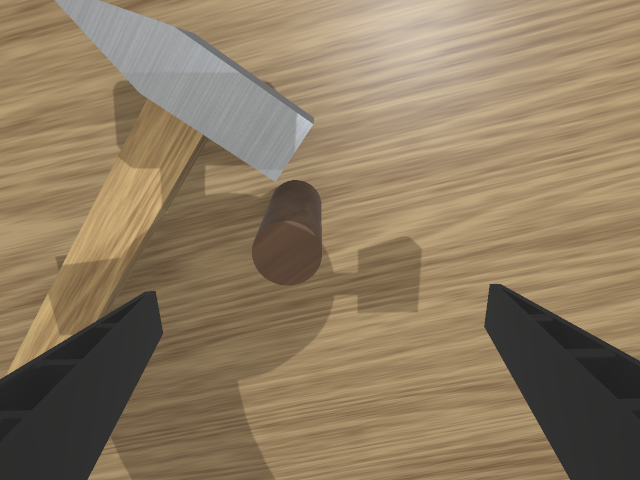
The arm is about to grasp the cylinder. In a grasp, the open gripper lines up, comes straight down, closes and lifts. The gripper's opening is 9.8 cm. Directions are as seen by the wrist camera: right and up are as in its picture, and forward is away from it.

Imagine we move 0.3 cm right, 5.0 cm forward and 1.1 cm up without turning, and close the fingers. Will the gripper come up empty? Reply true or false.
true
